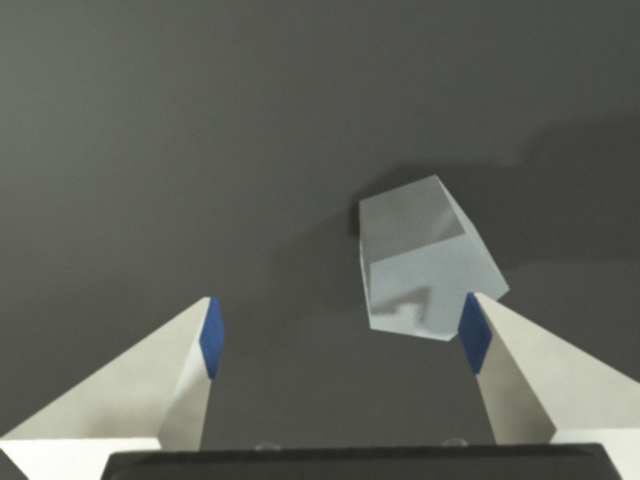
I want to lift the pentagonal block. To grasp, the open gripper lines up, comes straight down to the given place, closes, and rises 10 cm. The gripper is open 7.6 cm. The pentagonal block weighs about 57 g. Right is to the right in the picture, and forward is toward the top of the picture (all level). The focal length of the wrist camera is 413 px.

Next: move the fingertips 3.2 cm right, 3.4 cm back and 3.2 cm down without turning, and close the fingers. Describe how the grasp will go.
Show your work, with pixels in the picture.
Open fingertips: (320, 315) and (497, 312)
Their height above the table: 1.8 cm
Way in: clear.
The fingers overlap it by 2.1 cm from their tips.
They only catch its edge, so the first finger pushes it aside.
Answer: A finger catches its edge, and pushes it aside.
